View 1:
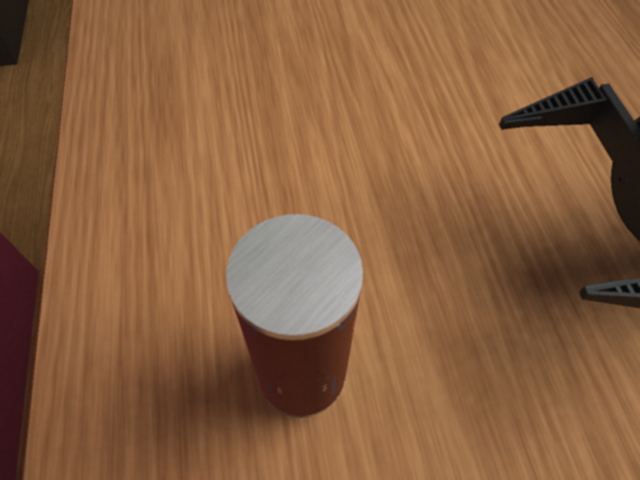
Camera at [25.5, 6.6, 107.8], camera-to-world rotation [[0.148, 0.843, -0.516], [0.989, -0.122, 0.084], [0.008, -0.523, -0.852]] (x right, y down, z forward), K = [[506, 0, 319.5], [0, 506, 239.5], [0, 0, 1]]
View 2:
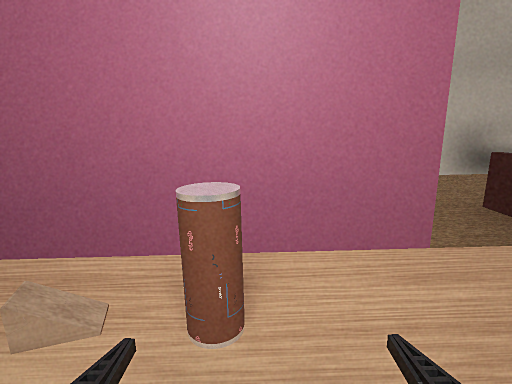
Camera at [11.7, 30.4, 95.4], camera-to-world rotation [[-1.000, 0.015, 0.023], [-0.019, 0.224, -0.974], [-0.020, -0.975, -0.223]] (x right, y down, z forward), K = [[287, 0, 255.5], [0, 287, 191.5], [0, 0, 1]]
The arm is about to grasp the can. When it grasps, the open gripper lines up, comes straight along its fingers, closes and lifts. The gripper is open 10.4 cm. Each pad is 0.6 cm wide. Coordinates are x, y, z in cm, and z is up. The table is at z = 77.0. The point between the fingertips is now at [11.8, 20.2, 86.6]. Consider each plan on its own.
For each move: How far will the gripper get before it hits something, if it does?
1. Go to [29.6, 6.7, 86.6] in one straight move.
All the way
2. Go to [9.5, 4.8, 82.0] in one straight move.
About 11.2 cm
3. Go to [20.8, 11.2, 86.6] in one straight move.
All the way
